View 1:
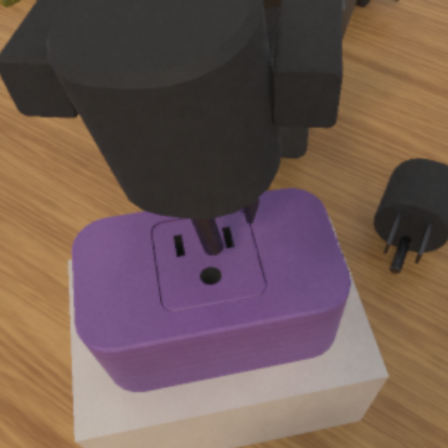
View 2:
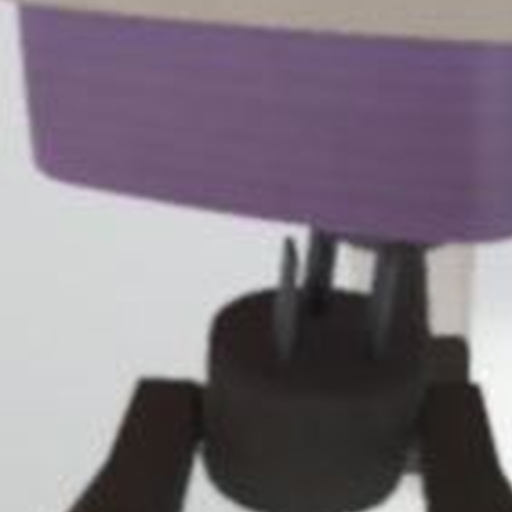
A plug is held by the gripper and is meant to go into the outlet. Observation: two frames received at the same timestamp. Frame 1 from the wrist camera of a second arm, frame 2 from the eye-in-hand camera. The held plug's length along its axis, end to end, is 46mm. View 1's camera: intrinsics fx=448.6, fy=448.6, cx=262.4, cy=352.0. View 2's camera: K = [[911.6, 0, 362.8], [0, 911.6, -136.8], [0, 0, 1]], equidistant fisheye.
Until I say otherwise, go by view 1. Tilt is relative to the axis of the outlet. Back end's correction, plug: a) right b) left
a
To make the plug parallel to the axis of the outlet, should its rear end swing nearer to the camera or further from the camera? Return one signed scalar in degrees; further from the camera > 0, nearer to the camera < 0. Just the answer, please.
0
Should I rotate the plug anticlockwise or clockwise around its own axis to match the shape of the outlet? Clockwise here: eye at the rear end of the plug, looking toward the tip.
anticlockwise
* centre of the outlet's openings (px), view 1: (206, 257)
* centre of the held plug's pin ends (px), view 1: (221, 228)
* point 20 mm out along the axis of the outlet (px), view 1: (196, 197)
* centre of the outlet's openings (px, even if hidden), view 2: (298, 157)
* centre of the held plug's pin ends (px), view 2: (334, 227)
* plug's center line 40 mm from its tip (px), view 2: (305, 438)
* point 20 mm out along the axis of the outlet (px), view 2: (303, 285)
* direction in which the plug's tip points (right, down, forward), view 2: [0.13, -0.98, -0.12]
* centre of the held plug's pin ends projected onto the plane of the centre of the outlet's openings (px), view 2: (332, 159)
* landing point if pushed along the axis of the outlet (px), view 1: (225, 256)
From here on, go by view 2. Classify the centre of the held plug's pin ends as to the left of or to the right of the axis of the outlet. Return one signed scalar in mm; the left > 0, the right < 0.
-4
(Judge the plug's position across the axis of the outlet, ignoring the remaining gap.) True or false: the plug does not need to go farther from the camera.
False
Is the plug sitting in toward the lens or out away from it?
in
